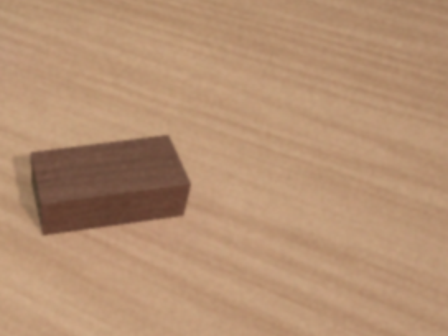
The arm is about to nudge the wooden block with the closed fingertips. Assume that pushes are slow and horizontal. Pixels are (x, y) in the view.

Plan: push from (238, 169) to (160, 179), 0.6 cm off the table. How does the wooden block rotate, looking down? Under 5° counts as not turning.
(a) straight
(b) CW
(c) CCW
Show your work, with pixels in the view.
In the view, it goes mostly left.
The center of mass is at (107, 184).
The push's line passes through the center of mass.
Pushing left, through the center of mass, slides it with almost no turn.
Answer: a
